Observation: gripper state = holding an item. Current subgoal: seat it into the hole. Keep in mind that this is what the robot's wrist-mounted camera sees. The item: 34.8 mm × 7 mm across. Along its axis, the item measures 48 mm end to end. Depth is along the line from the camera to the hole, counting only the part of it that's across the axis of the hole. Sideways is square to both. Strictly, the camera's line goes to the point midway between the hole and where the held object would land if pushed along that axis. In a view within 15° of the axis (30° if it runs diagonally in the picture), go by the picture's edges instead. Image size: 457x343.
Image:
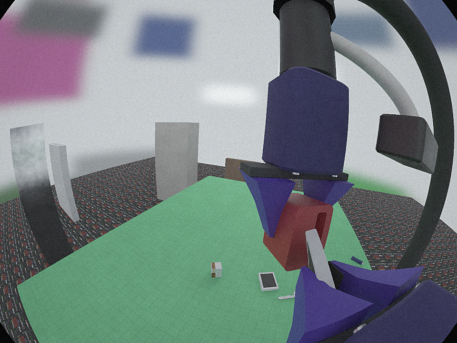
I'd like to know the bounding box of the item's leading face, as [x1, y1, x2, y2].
[306, 228, 315, 262]
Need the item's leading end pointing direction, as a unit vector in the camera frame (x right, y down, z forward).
[0.17, -0.35, 0.92]
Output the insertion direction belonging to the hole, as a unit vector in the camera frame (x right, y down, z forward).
[-0.19, -0.09, 0.98]
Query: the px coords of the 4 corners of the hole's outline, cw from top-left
[317, 212], [327, 212], [315, 258], [306, 261]
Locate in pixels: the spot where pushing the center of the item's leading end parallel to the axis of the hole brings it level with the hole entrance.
[308, 245]
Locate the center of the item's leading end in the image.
[311, 247]
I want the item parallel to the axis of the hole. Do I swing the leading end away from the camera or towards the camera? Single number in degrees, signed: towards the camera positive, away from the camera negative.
+8
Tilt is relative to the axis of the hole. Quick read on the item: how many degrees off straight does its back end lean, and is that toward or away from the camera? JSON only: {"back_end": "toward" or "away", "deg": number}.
{"back_end": "toward", "deg": 8}
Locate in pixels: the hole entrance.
[317, 237]
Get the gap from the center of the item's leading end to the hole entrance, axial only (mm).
3.5 mm
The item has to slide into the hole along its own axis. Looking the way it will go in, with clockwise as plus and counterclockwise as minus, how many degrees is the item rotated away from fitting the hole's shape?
-24°
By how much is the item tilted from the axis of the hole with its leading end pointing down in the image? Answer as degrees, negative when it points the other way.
-25
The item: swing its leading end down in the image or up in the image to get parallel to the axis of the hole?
Down
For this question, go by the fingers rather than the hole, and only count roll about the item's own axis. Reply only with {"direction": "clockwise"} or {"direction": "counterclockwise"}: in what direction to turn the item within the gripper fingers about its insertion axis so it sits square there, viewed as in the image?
{"direction": "clockwise"}
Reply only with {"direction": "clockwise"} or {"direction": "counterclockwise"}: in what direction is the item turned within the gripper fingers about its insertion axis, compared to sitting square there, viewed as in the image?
{"direction": "counterclockwise"}
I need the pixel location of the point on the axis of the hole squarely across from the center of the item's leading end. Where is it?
[320, 239]
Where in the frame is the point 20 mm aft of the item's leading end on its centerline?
[318, 271]
